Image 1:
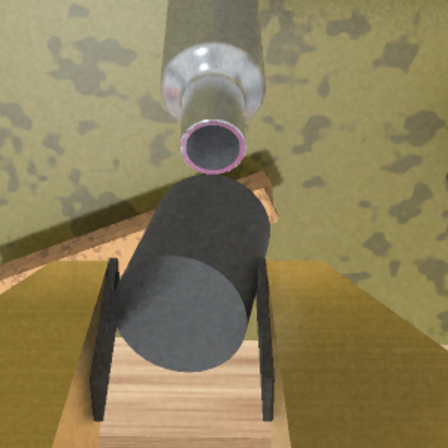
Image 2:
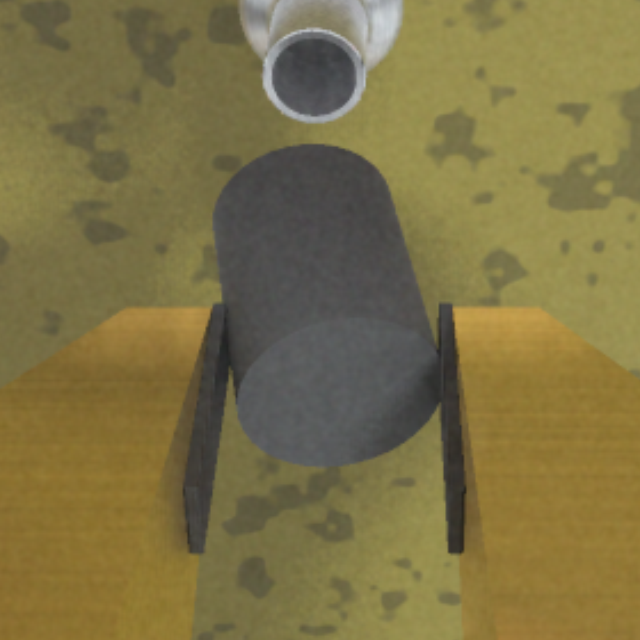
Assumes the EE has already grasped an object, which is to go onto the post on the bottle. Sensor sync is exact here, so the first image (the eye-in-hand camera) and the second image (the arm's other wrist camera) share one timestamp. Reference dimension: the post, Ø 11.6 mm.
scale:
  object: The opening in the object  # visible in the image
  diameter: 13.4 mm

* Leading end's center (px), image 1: (213, 226)
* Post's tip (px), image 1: (212, 148)
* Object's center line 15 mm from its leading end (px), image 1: (192, 279)
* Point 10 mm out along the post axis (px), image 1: (212, 182)
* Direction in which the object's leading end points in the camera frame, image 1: [0.19, -0.39, 0.90]
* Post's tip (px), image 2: (314, 77)
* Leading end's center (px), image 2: (302, 215)
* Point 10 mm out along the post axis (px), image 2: (309, 116)
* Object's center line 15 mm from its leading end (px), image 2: (326, 323)
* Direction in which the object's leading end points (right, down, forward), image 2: [-0.17, -0.57, 0.80]
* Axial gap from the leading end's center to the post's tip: 25.3 mm
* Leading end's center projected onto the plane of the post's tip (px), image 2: (314, 102)
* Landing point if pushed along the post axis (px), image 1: (213, 133)
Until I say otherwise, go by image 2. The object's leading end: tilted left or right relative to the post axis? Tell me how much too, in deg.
11.5 degrees left
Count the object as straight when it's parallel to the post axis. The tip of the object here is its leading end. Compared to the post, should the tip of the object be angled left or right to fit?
Right.
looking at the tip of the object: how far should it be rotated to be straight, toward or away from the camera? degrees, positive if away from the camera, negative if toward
+8.7°
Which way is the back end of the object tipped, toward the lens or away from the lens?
Away from the lens
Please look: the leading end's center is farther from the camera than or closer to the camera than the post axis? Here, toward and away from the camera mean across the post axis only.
Farther
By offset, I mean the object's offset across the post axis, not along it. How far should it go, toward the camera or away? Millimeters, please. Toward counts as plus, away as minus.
+3.1 mm
